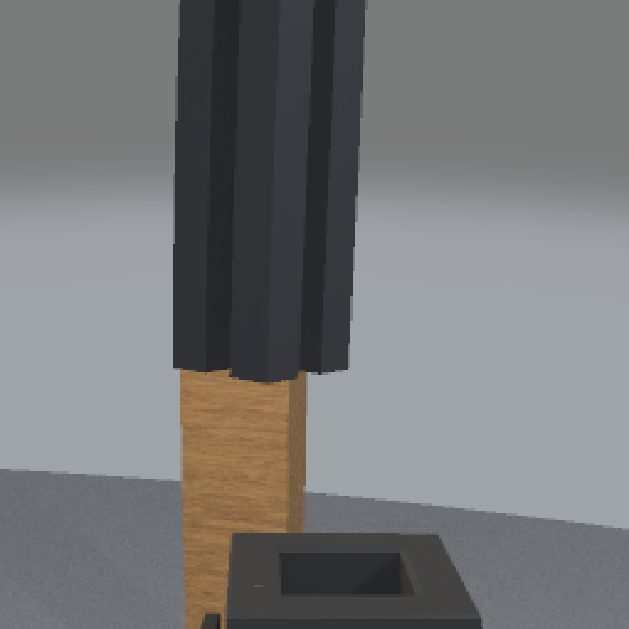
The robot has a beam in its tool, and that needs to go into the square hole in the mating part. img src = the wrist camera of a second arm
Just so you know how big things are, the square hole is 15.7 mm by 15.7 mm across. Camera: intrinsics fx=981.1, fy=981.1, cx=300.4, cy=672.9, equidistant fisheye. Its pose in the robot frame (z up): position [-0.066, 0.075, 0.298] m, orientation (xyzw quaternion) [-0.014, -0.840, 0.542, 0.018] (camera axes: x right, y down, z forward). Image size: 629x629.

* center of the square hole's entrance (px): [344, 569]
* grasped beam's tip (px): [260, 367]
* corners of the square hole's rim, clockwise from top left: [279, 547], [399, 548], [418, 593], [282, 593]
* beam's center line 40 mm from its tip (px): [271, 38]
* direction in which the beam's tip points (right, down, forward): [-0.04, 0.89, 0.46]
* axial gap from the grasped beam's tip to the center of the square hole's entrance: 23.5 mm
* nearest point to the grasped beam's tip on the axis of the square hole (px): [351, 378]
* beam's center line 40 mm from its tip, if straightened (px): [264, 38]
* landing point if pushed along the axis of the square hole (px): [260, 550]

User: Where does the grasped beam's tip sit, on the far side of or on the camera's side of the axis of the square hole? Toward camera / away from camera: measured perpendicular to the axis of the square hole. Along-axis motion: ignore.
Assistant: far side

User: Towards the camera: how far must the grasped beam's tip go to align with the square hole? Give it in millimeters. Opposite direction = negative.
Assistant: 6.2

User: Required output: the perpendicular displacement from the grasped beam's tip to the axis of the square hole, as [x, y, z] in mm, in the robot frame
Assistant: [-10.3, 6.7, -0.3]

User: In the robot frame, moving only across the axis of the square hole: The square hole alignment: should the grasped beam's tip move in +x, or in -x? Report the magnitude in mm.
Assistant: -x, 10.3 mm

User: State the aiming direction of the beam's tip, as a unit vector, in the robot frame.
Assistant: [0.02, -0.06, -1.00]

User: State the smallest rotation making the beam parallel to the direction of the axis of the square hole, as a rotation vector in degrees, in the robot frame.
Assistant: [1, 1, 0]
